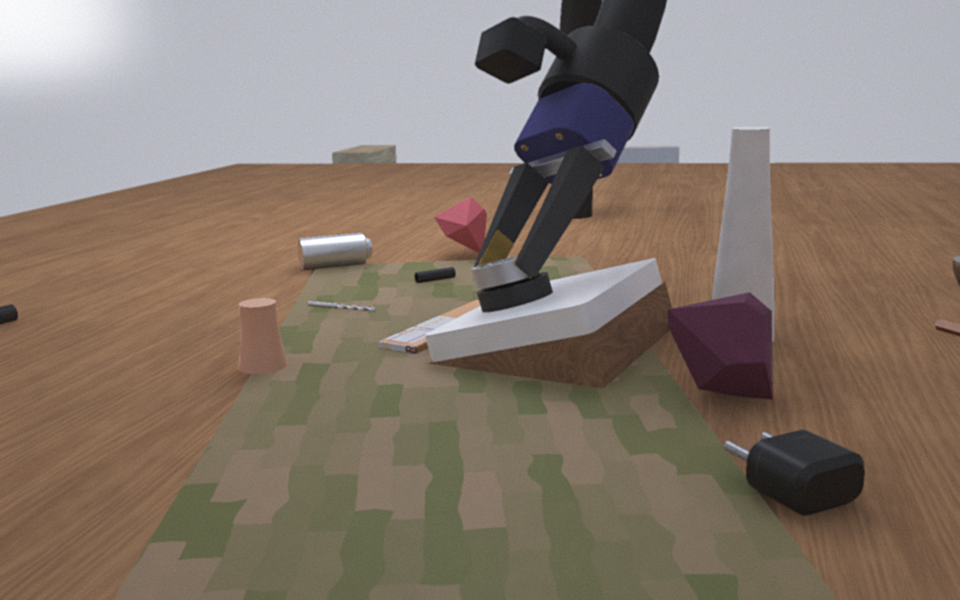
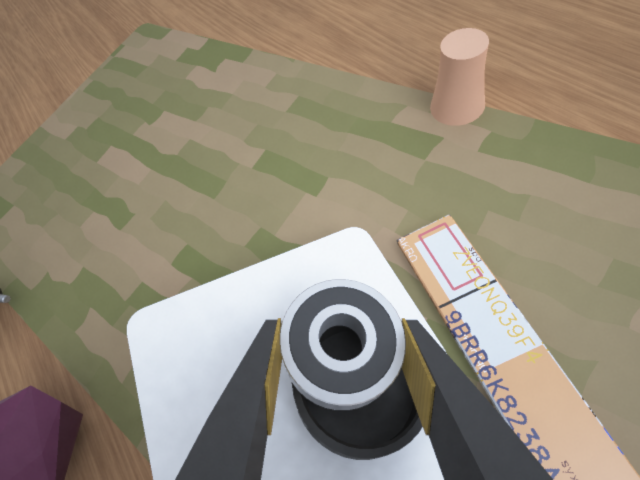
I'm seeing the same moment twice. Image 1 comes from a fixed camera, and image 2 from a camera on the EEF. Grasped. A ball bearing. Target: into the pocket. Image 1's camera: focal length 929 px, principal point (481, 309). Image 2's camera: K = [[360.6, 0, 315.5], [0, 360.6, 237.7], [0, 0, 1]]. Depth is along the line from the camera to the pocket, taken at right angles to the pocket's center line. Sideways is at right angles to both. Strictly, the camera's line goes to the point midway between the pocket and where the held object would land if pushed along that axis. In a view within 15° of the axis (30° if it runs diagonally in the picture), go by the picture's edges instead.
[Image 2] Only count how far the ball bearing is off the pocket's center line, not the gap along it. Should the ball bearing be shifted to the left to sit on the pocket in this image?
No
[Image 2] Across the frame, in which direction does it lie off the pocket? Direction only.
left
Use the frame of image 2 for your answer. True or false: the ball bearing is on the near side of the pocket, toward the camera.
False
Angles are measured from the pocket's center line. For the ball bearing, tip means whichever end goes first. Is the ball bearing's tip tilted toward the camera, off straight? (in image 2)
No.
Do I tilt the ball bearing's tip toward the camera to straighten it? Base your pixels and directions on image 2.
Yes.
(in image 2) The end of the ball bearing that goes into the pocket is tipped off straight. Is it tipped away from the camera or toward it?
away
